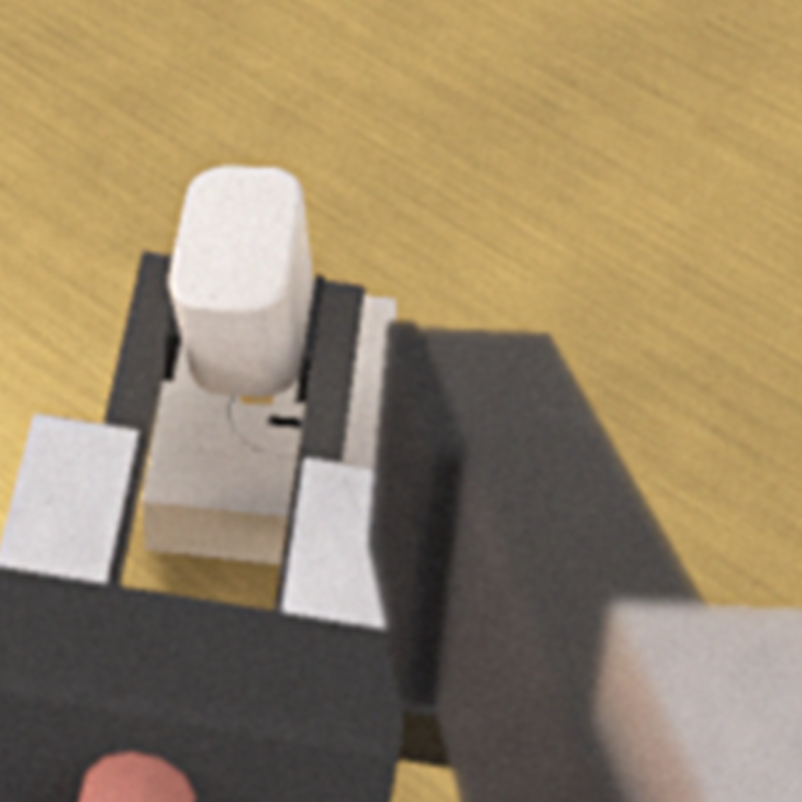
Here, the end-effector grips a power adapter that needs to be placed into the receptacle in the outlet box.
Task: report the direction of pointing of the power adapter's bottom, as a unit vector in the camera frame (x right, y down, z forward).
[0.11, 0.55, 0.83]
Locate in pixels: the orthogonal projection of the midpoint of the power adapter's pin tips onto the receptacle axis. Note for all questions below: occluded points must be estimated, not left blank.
[291, 379]
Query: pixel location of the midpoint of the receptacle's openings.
[290, 395]
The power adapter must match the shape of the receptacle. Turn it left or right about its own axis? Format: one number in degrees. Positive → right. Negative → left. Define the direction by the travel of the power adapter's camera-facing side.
1.3
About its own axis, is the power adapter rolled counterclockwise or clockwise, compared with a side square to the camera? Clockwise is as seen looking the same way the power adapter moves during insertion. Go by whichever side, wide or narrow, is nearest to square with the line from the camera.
clockwise
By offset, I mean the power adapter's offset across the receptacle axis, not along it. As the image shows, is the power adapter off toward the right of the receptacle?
No
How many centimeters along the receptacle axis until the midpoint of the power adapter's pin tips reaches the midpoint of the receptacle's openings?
0.6 cm
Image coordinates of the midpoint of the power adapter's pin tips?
[261, 375]
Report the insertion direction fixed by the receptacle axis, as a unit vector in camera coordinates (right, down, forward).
[0.00, 0.56, 0.83]
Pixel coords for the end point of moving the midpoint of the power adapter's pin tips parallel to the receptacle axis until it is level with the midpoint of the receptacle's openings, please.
[261, 391]
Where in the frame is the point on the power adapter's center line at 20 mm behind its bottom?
[250, 314]
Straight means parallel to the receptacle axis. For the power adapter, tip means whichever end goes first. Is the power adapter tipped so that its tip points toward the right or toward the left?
Its tip points toward the right.
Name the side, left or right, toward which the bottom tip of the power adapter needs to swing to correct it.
left
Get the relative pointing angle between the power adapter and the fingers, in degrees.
87.9
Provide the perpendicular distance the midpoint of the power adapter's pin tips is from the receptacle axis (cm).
0.6
